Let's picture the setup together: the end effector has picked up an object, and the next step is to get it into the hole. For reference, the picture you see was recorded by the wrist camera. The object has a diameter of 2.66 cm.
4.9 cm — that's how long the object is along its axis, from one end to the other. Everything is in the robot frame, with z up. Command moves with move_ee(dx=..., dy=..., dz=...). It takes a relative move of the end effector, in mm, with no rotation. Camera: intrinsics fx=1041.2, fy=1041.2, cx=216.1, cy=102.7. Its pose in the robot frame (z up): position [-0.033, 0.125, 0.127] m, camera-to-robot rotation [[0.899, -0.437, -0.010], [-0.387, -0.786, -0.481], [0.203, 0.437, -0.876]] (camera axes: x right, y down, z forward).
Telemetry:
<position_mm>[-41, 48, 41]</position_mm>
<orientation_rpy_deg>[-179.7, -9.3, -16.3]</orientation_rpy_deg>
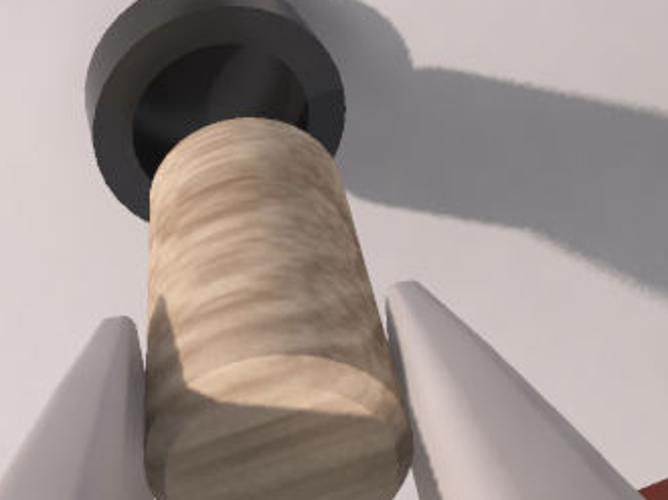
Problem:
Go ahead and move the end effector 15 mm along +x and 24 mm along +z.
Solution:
move_ee(dx=15, dy=0, dz=24)

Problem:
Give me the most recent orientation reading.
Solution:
[-179.7, -9.3, -16.3]

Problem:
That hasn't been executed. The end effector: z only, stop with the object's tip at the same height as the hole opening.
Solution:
move_ee(dx=0, dy=0, dz=-14)
